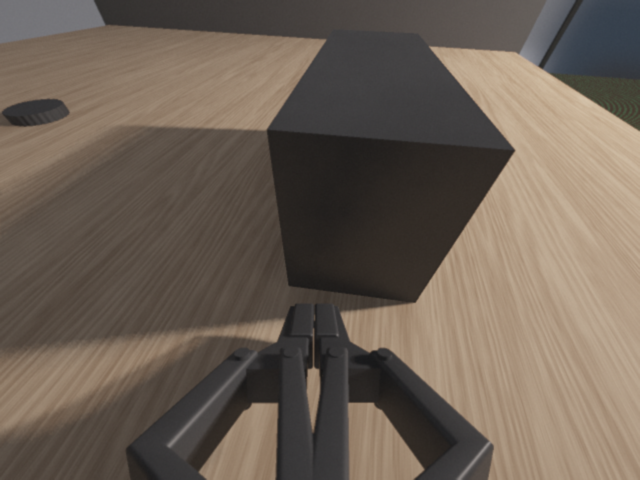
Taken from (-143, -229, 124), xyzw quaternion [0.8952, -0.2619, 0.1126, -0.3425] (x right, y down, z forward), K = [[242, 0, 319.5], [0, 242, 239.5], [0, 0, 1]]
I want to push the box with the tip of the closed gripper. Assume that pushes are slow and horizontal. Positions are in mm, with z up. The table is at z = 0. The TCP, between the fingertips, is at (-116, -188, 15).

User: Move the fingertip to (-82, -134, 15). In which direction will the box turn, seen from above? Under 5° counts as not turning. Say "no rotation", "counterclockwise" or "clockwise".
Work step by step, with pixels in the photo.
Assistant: The push goes from (314, 317) to (313, 224).
In the photo, it goes mostly up.
The center of mass is at (365, 135). Projected to the push's height, it's at (359, 172).
The push's line passes left of the center of mass.
Pushing up, left of the center of mass, turns it clockwise.
Answer: clockwise
